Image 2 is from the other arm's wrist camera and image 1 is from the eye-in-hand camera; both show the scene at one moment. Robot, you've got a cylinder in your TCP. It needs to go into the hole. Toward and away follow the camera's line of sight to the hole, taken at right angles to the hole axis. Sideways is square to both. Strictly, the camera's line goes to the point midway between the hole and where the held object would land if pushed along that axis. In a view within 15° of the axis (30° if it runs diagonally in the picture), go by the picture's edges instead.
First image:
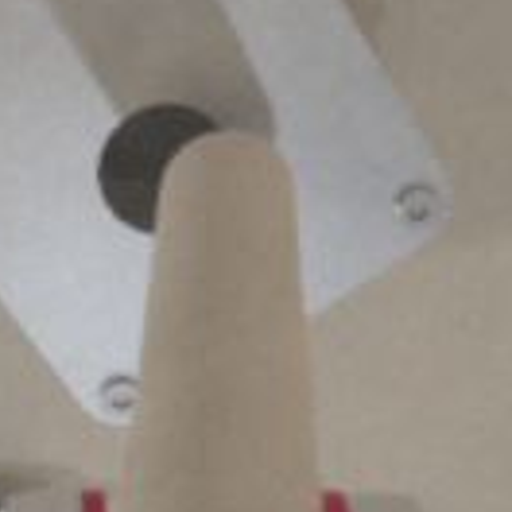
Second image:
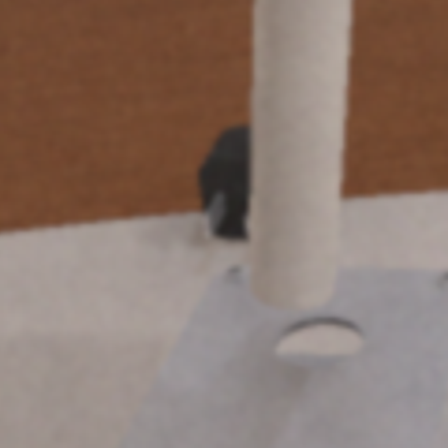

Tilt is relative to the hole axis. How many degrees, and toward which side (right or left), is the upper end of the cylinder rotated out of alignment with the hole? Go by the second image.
8° to the right

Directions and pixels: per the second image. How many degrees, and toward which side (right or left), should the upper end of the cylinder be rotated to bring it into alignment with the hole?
8° to the left

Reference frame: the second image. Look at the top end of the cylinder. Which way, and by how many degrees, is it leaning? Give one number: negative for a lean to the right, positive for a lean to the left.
-8°

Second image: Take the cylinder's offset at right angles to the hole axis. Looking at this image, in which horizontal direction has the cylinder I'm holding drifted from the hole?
To the left.

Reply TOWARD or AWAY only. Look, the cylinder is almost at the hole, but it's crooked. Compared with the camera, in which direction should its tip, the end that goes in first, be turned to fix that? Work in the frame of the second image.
TOWARD

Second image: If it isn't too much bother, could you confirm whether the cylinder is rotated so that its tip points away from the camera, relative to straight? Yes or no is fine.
Yes

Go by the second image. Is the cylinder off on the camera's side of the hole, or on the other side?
the other side

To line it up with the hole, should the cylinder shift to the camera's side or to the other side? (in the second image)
the camera's side

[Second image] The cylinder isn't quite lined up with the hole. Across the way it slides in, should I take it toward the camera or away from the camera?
toward
